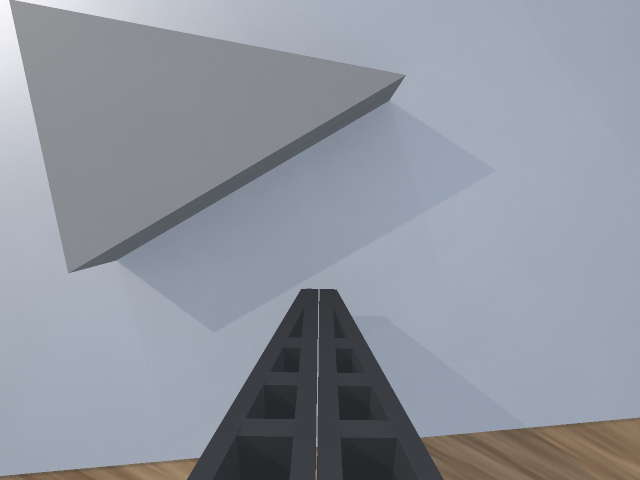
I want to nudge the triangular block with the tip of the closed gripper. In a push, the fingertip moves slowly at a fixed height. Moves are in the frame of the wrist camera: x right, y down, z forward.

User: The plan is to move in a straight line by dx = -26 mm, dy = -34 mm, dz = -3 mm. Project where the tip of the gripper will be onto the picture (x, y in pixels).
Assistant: (191, 142)

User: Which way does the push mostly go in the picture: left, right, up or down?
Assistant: up

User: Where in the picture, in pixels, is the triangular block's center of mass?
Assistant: (177, 127)

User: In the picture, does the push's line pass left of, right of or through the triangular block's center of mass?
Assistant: Through it

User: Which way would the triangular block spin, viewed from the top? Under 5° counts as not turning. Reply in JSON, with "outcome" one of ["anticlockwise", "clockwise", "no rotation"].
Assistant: {"outcome": "no rotation"}
